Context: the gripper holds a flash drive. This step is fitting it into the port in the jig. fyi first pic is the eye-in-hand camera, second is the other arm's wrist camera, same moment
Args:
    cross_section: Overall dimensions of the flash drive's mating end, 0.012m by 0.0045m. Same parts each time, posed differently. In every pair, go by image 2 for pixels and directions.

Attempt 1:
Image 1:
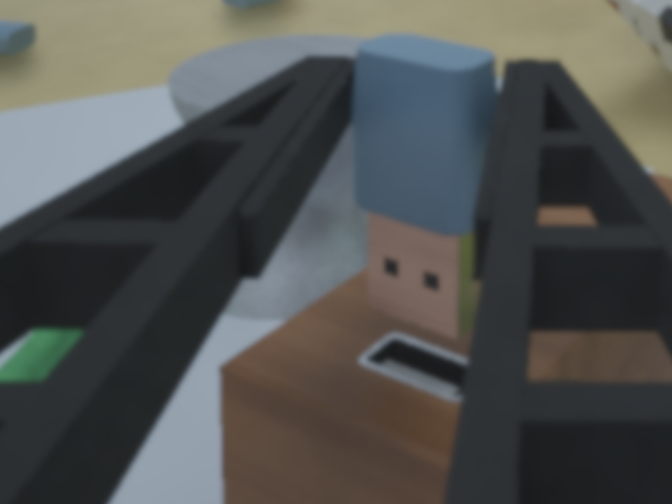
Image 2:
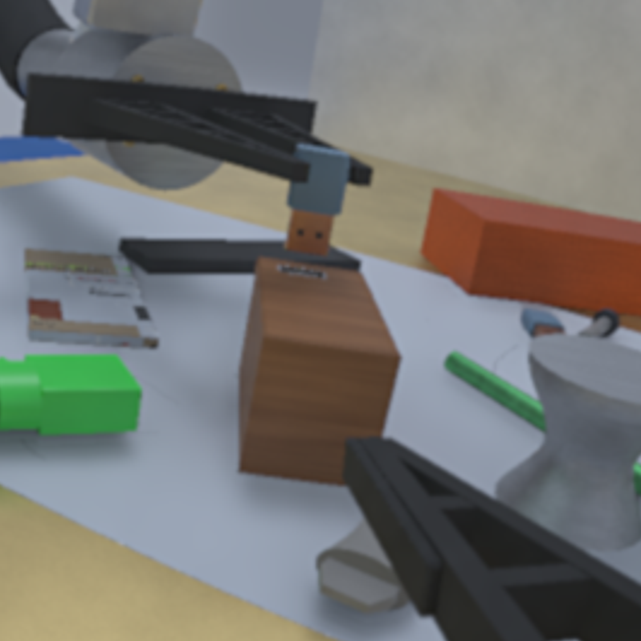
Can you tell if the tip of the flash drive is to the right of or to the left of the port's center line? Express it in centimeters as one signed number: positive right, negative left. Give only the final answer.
0.00
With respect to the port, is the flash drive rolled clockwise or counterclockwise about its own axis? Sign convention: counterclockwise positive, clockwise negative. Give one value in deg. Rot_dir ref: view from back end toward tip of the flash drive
0
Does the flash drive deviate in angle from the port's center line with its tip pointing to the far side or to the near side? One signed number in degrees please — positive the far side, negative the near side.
0
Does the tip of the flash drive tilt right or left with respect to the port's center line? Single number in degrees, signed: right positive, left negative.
0
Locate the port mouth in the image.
(301, 271)
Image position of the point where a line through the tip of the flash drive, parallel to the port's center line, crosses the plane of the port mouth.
(302, 271)

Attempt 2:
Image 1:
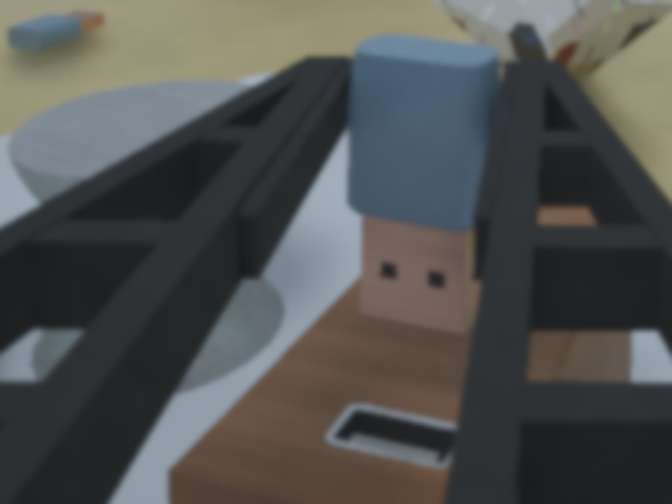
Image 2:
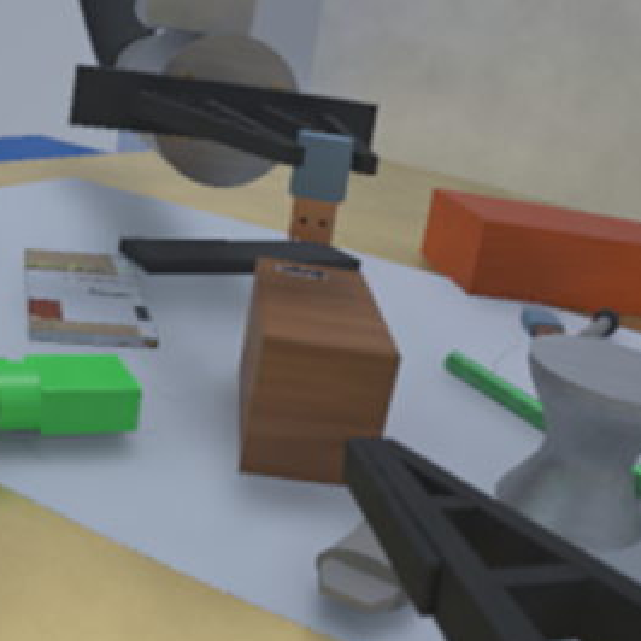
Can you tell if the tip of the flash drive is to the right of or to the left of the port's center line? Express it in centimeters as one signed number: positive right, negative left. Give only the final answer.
0.04
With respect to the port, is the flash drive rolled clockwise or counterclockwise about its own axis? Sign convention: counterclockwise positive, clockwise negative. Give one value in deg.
1
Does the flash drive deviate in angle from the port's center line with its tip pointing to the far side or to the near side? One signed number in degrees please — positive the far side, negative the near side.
0
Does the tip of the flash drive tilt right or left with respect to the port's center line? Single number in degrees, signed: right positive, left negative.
1
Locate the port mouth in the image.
(301, 271)
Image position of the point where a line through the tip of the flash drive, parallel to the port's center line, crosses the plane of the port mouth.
(302, 276)

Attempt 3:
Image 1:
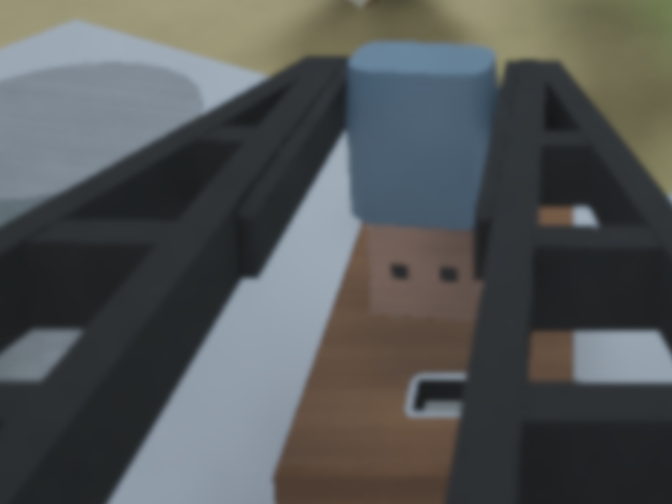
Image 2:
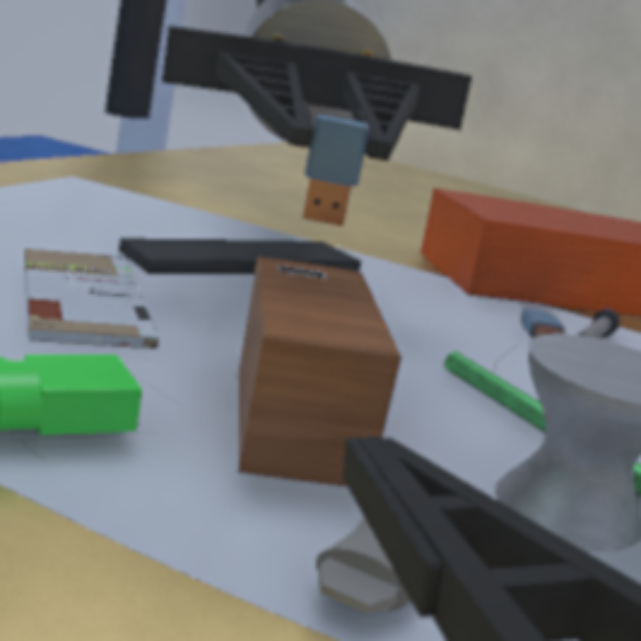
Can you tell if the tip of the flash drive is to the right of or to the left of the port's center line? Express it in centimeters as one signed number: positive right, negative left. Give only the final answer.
0.32
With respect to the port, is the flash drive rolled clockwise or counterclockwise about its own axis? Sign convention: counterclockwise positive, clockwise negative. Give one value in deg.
-6
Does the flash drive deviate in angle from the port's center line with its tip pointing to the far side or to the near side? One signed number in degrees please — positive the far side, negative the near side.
2
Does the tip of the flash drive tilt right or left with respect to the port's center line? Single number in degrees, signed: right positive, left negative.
-1
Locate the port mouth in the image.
(301, 271)
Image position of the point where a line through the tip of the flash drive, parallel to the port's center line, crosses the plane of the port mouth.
(313, 270)
